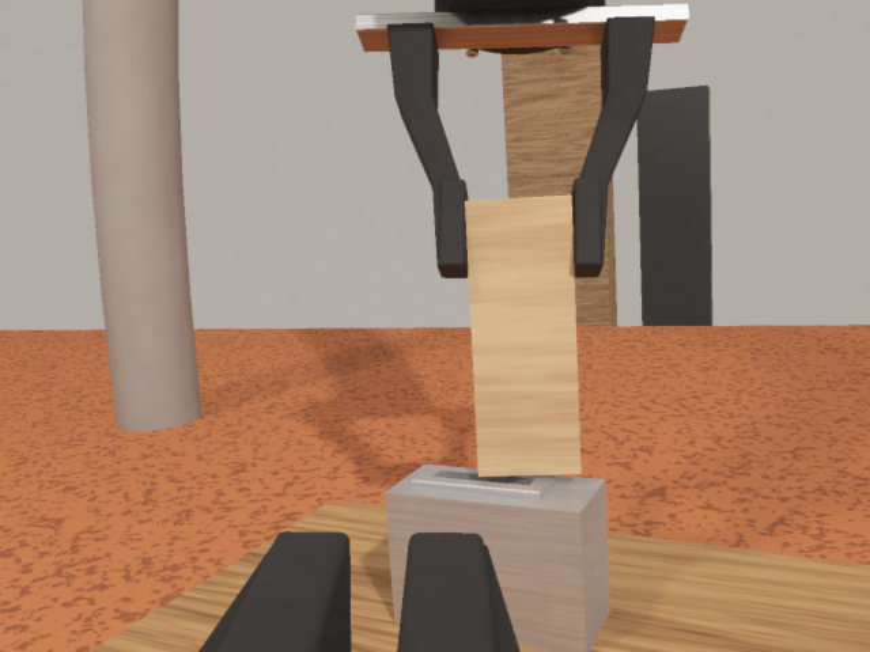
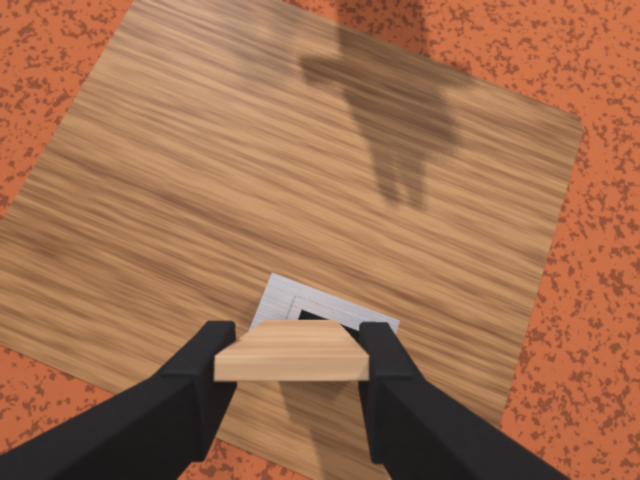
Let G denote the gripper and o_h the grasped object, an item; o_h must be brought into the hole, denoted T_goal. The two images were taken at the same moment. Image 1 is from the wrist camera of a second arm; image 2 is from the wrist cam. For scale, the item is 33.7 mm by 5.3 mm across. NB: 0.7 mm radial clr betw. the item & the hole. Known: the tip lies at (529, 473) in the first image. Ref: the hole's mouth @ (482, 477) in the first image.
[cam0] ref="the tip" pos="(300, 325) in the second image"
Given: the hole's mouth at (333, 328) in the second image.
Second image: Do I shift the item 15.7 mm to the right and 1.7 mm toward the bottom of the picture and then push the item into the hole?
No. Tilt the item's tail end 2 degrees toward the top of the picture, pivoting on its tip. Turn it 20 degrees clockwise, as seen from its tail end. Then make that move, and push it straight in.
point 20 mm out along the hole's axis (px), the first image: (479, 420)
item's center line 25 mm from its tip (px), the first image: (526, 399)
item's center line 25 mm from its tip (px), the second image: (299, 331)
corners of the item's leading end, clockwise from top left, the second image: (265, 319), (336, 319), (336, 331), (264, 331)
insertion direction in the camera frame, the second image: [-0.04, 0.18, 0.98]
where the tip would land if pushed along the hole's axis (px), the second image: (300, 325)
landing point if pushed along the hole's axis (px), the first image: (529, 477)
